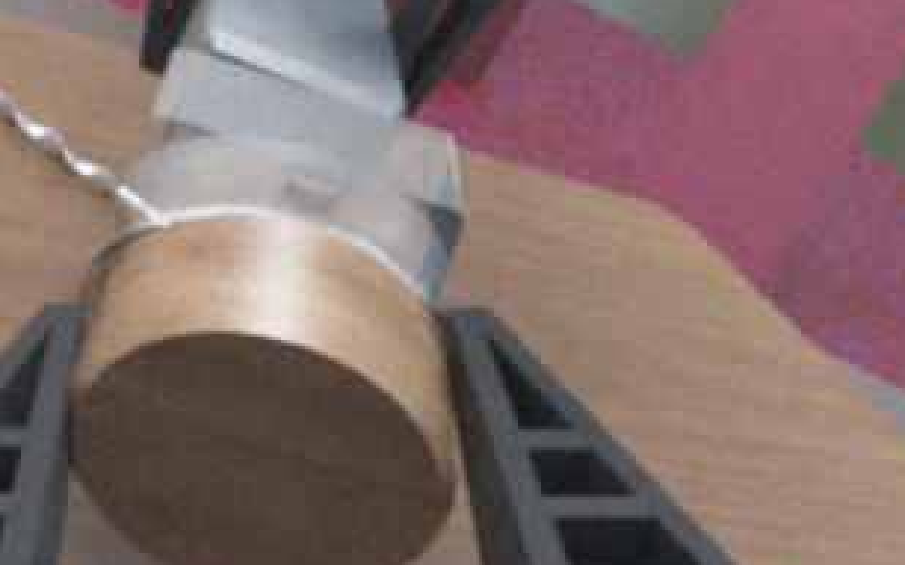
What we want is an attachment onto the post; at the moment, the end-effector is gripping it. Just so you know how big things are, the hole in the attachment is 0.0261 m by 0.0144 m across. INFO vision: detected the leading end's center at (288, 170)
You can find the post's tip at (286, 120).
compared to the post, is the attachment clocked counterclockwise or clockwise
counterclockwise
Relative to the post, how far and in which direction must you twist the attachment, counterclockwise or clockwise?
Twist it 5° clockwise.
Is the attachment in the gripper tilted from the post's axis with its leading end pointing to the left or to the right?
right
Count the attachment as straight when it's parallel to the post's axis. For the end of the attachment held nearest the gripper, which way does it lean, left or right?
left
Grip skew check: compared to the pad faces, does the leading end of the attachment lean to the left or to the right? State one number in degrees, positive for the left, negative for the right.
-4
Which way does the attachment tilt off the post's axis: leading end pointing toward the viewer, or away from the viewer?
away
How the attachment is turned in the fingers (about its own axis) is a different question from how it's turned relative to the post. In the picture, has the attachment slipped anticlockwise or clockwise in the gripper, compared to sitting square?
clockwise
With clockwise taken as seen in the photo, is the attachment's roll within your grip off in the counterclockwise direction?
No
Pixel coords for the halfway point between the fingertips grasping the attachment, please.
(266, 335)
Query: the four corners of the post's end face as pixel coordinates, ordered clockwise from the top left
(213, 47), (392, 118), (358, 190), (180, 121)
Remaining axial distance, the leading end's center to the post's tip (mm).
12 mm
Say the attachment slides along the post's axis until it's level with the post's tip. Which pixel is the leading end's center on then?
(287, 119)
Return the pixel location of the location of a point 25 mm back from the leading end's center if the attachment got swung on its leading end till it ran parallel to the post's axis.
(294, 300)
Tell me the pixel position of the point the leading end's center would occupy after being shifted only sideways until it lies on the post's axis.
(288, 170)
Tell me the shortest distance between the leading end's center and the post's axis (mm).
0
